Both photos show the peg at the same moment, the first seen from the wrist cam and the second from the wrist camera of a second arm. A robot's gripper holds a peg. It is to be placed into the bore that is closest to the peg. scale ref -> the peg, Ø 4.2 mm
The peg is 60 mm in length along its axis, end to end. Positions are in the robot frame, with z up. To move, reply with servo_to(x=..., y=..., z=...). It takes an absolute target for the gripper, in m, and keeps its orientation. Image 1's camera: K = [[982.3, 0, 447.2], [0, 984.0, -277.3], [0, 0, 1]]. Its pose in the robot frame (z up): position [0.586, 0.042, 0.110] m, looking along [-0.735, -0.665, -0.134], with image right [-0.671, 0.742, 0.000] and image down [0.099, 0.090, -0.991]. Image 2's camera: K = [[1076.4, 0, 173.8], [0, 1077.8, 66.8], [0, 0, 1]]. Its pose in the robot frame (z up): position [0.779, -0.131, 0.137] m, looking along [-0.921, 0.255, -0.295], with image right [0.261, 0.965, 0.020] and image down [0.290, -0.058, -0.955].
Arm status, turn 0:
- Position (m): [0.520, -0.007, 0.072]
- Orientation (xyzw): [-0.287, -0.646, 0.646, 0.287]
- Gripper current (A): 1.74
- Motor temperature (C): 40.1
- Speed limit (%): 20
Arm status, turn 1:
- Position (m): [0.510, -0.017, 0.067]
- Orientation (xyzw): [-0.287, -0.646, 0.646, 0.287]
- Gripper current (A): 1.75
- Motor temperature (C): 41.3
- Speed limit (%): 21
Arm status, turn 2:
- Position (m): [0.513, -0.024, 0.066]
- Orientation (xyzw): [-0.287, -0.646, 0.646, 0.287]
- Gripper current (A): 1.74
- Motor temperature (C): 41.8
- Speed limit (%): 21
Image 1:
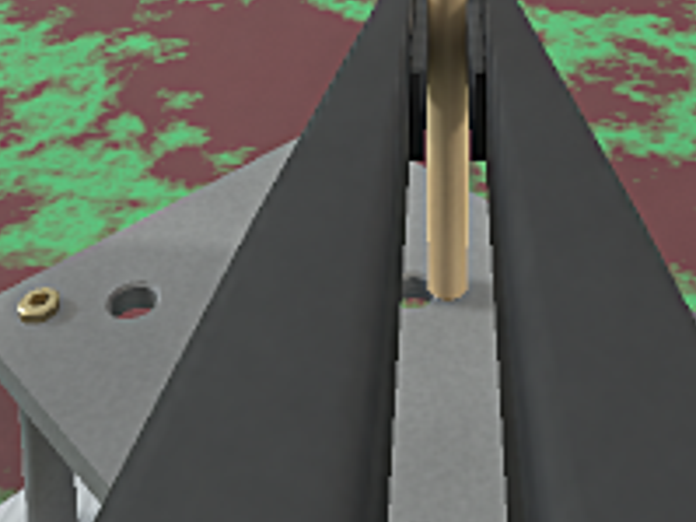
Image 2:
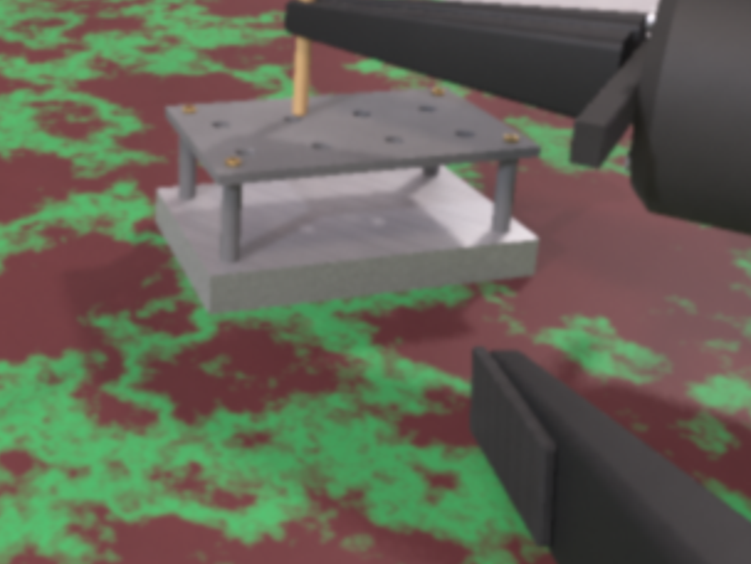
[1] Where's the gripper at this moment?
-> [0.513, -0.024, 0.066]

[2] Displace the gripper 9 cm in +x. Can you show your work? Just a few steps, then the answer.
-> Now at [0.513, -0.024, 0.066]
Move by [0.090, 0.000, 0.000]
x: 0.513 + 0.090 = 0.603
y: -0.024 + 0.000 = -0.024
z: 0.066 + 0.000 = 0.066
Final answer: servo_to(x=0.603, y=-0.024, z=0.066)

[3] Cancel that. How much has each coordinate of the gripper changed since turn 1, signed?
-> [0.003, -0.007, -0.001]
